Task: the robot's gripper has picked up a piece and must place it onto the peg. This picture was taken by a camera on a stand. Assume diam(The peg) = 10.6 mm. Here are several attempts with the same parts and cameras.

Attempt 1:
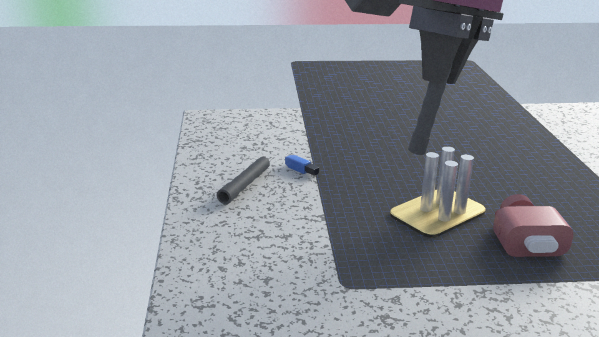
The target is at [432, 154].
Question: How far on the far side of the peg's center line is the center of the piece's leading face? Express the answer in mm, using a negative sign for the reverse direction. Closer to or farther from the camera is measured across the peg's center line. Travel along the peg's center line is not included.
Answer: -4.3
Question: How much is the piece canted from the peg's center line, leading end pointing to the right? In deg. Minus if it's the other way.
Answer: -10
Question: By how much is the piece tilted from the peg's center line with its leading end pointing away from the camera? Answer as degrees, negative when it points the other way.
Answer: -3
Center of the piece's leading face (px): [416, 151]
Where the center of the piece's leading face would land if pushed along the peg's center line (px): [416, 155]
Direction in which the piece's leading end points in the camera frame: [-0.20, 0.88, 0.43]

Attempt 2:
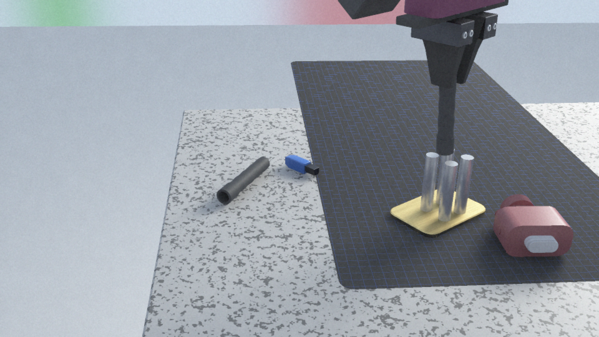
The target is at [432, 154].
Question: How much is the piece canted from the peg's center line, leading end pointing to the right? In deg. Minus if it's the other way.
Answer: 4
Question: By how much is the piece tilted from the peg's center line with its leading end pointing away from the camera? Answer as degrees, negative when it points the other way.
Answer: 6
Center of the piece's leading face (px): [444, 151]
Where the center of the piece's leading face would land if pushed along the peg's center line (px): [444, 155]
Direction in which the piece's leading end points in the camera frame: [0.08, 0.85, 0.52]

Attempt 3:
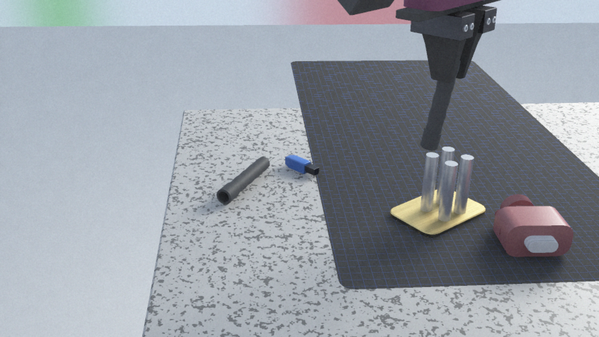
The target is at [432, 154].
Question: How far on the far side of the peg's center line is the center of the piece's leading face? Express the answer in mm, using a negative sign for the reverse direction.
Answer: -3.6
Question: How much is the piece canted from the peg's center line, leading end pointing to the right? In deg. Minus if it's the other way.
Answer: -7
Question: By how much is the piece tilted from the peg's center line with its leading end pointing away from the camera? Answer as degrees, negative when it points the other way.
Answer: 5
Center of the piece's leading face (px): [429, 146]
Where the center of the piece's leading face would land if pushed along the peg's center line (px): [427, 156]
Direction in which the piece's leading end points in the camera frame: [-0.12, 0.83, 0.54]
